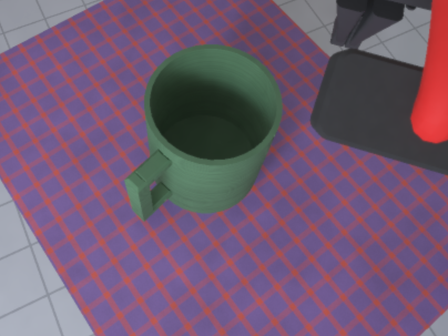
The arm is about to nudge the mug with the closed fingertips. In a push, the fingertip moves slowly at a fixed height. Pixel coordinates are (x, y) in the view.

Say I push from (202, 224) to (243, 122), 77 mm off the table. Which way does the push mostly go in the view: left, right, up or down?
up

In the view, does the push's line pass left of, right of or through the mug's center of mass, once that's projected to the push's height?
Right of it

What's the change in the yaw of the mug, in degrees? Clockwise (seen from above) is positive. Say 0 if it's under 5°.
-40
